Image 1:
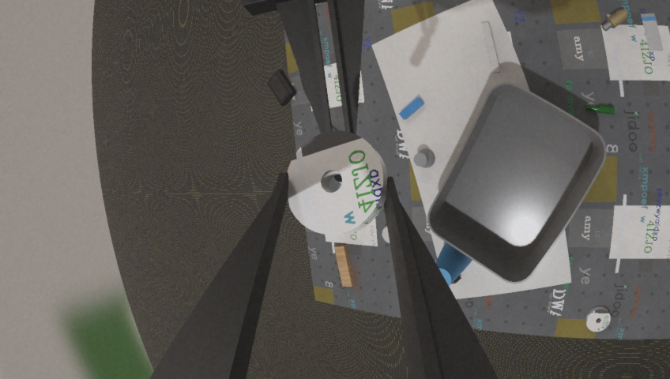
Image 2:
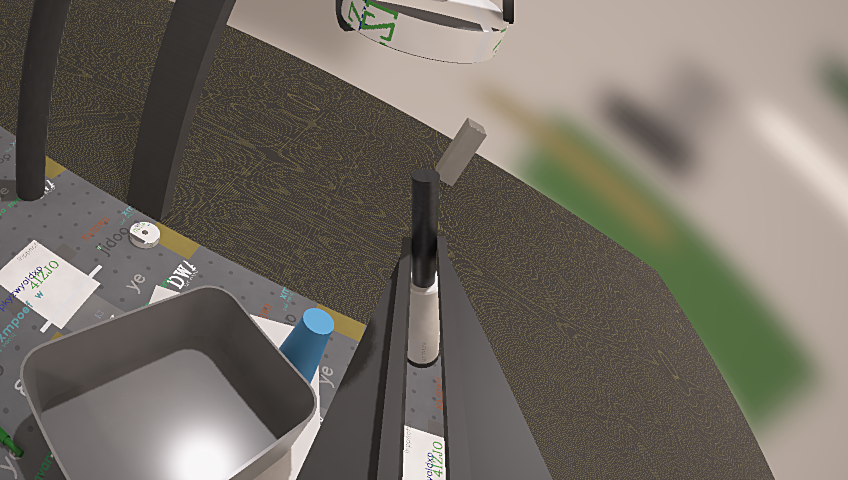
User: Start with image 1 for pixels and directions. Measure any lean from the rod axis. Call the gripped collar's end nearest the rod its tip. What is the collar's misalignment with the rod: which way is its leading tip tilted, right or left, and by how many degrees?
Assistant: Right, 17 degrees
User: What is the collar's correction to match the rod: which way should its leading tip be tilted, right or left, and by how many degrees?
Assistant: Left, 17 degrees
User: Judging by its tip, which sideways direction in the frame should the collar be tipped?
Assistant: Left
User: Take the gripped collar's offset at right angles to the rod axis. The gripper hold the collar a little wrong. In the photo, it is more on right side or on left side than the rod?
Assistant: Right side
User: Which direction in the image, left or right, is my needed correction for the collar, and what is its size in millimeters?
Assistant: Left, 2.4 mm
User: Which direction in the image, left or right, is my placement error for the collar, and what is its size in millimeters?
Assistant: Right, 2.4 mm
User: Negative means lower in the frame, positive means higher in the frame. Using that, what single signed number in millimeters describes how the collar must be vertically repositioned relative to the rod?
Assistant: +3.8 mm
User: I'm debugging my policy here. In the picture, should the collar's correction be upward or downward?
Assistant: Upward
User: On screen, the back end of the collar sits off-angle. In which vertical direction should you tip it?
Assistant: Down
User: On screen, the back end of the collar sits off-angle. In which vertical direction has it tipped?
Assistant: Up
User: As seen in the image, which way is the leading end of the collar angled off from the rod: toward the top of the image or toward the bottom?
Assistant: bottom
